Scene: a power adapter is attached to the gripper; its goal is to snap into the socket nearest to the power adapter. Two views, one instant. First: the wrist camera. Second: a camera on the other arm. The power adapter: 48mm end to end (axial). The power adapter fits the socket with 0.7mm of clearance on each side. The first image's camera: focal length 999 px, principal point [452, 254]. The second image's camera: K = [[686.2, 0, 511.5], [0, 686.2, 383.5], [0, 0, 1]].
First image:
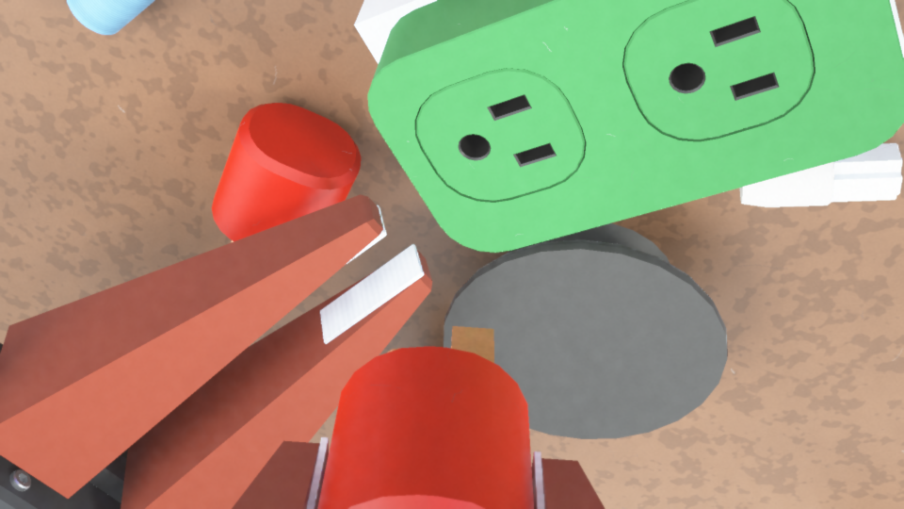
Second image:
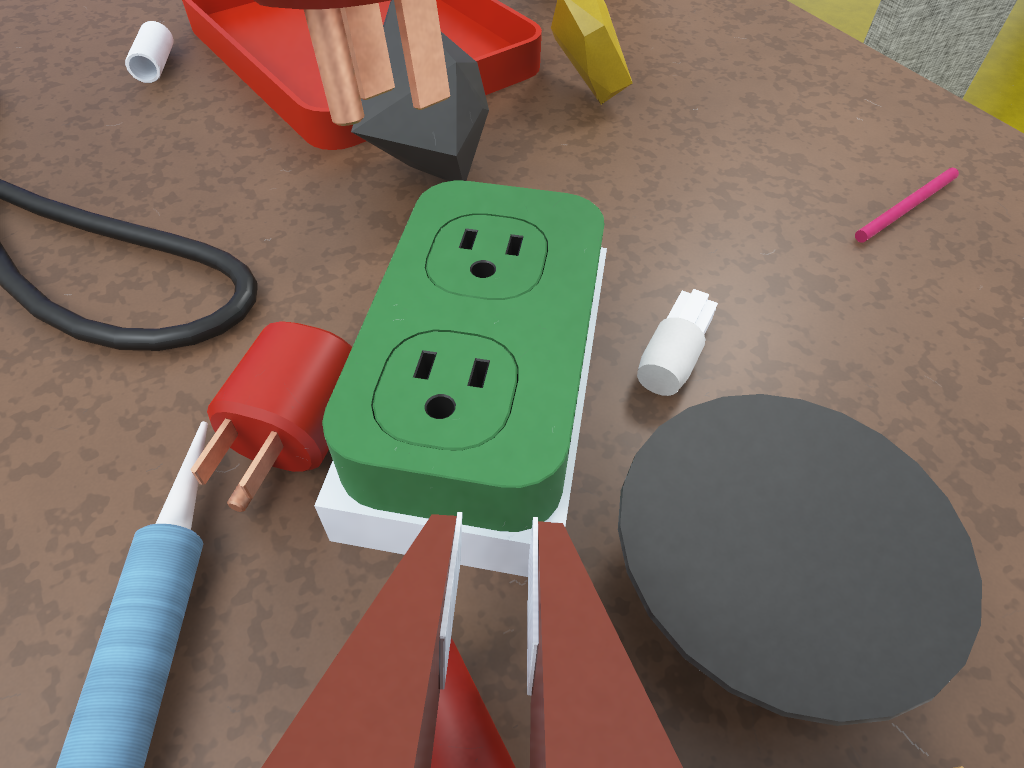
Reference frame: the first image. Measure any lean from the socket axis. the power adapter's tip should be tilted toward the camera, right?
yes
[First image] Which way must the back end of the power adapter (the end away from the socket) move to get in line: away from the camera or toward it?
Away from the camera
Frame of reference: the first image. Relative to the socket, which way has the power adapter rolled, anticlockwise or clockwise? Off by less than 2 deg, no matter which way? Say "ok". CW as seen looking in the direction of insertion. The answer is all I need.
Clockwise
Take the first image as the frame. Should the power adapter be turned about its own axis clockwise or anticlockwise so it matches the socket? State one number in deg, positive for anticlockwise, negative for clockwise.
29.5
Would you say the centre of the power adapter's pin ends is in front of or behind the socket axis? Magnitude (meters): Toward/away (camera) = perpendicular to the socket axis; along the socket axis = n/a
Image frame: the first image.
In front, 0.0051 m
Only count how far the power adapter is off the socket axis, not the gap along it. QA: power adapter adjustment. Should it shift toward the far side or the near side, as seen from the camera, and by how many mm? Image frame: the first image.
Far side, 5.1 mm
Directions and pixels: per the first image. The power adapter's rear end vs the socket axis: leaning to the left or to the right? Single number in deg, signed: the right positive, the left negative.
4.6
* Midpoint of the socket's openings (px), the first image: [499, 139]
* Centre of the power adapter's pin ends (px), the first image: [436, 361]
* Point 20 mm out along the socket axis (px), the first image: [488, 201]
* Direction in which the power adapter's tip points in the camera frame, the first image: [0.03, -0.50, 0.86]
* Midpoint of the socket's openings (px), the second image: [446, 385]
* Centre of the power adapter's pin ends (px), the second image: [379, 109]
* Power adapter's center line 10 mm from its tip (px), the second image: [364, 37]
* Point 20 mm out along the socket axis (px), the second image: [440, 324]
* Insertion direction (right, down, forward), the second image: [-0.01, 0.62, 0.78]
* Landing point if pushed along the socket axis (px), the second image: [419, 382]
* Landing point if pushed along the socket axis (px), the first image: [486, 116]
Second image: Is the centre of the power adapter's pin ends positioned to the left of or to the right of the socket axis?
Left
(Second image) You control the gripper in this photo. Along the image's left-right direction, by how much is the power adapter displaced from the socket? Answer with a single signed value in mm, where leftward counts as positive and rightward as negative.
+5.9 mm
